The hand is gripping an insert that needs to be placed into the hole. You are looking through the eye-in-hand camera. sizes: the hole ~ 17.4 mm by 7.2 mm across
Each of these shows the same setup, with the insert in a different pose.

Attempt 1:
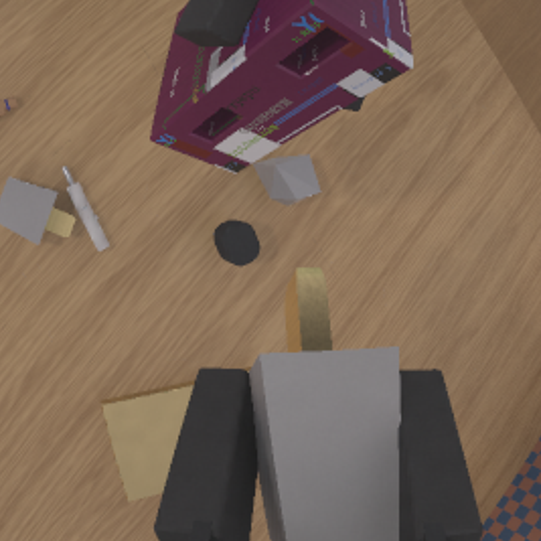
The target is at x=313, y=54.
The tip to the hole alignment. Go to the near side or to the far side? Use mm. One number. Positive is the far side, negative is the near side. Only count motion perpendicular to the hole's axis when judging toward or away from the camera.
-10.8

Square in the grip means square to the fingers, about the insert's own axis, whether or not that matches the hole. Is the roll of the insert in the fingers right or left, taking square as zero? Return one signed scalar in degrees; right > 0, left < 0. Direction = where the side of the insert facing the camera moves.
13

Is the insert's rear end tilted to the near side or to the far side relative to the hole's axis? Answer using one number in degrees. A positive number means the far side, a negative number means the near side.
-1

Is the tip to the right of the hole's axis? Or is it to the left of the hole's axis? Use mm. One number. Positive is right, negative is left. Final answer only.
-1.2

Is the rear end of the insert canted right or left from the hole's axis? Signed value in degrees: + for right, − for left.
5

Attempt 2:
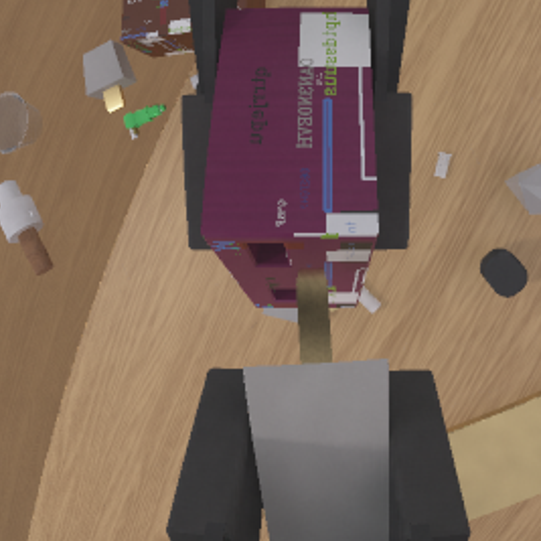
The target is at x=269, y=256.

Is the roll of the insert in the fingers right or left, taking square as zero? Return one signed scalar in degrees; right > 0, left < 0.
0

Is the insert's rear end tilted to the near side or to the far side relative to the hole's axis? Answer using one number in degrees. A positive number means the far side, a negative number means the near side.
1

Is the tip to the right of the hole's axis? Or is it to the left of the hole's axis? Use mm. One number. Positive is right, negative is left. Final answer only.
8.8

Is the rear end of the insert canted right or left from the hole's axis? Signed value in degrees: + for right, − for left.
3

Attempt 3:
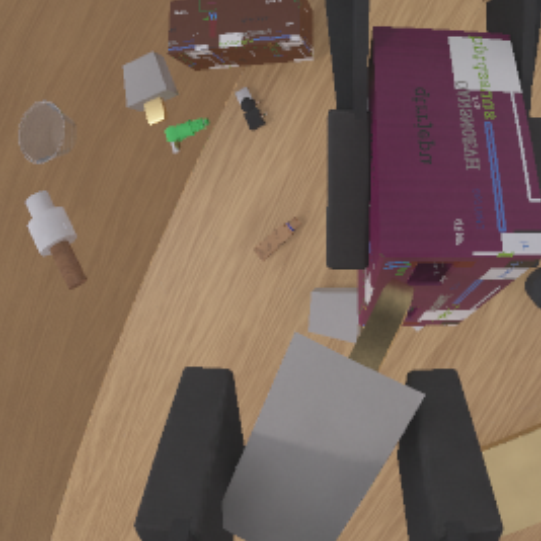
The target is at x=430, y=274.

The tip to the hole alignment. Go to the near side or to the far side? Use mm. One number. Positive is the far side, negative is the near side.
0.9

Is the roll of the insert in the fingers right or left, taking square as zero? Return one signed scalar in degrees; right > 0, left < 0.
-5

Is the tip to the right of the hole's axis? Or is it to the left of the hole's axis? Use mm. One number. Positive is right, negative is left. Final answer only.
-6.0

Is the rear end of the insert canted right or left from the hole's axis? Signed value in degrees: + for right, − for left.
-27

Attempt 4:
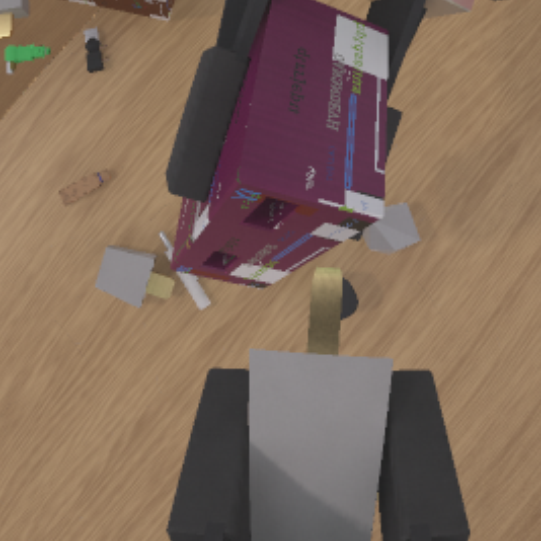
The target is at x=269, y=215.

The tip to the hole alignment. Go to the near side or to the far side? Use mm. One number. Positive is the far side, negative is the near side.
2.7

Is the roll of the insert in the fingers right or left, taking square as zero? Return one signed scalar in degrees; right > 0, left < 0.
0

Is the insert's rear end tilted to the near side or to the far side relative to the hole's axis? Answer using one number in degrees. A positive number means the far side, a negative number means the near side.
0

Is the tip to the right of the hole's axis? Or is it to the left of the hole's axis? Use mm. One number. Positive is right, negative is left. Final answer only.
13.7

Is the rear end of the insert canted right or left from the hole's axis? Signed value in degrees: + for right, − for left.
0

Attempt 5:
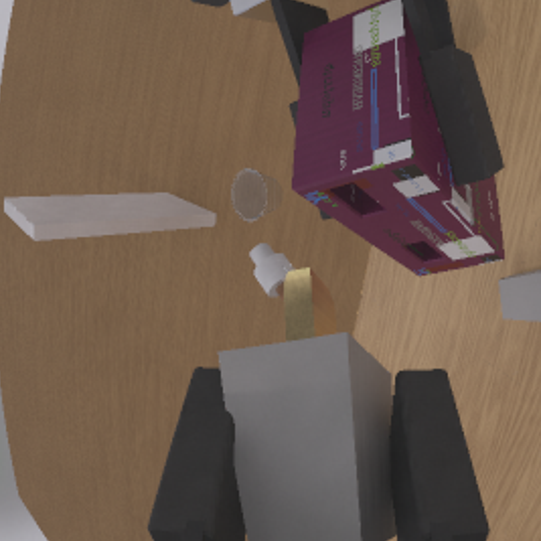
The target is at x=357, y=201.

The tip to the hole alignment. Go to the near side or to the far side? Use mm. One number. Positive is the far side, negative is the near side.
12.6

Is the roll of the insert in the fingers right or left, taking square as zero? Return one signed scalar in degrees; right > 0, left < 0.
-18

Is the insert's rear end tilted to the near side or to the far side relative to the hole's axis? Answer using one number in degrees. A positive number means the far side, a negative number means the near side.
-5

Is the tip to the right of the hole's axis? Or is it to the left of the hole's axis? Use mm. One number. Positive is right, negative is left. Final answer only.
-10.9

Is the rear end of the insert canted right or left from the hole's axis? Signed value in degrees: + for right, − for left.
6

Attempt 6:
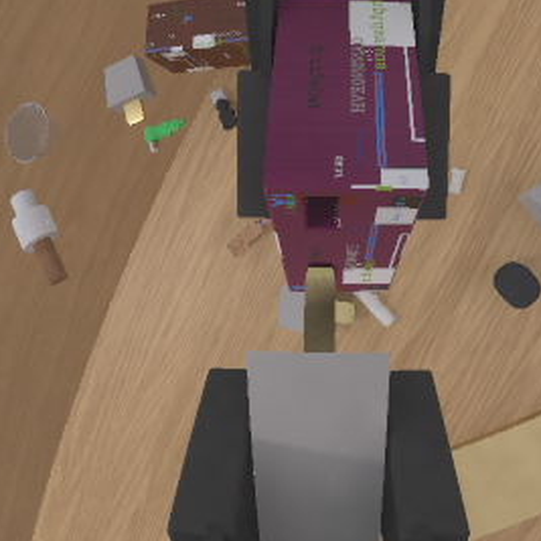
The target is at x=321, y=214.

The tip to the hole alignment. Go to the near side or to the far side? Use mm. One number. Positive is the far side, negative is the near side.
0.0

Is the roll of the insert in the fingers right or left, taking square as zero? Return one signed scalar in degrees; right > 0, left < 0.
0

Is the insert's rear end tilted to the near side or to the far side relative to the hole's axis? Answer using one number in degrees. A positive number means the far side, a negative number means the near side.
0

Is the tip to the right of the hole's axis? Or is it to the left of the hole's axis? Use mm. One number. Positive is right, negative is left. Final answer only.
0.0

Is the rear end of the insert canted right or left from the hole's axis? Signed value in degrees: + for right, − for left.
0

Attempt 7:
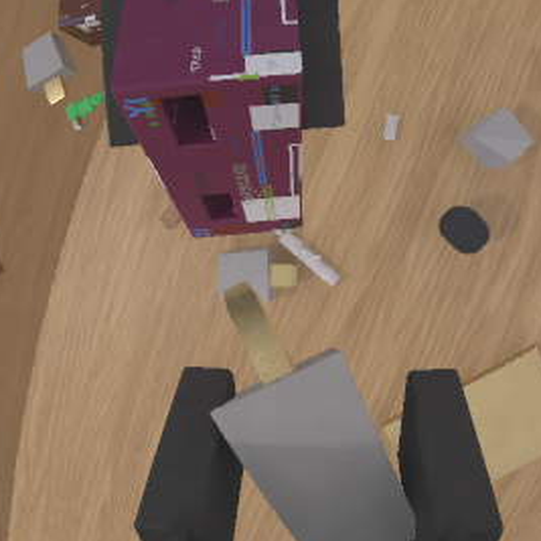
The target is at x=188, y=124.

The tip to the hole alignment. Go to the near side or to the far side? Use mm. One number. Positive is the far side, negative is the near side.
-17.1

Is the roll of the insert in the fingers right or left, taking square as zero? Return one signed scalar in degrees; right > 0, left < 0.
3

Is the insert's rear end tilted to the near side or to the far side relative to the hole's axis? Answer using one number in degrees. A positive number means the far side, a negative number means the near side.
4

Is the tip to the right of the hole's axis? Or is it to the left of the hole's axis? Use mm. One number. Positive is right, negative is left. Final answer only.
8.7

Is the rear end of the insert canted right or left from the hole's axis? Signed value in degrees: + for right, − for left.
21

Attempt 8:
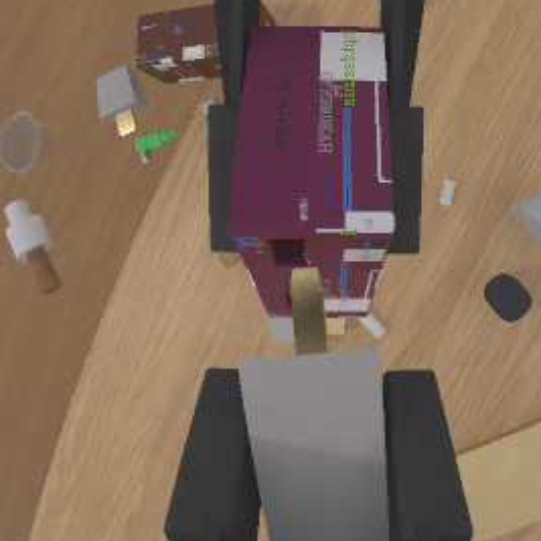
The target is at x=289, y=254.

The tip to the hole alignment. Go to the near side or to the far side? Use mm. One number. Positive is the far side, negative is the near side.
3.9

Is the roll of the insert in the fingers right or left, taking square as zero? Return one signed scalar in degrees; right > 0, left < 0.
-2

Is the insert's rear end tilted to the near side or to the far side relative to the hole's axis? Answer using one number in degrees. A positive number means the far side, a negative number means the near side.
0

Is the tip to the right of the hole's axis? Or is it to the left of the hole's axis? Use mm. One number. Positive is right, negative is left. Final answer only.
3.8

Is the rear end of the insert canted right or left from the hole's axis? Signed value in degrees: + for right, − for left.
6
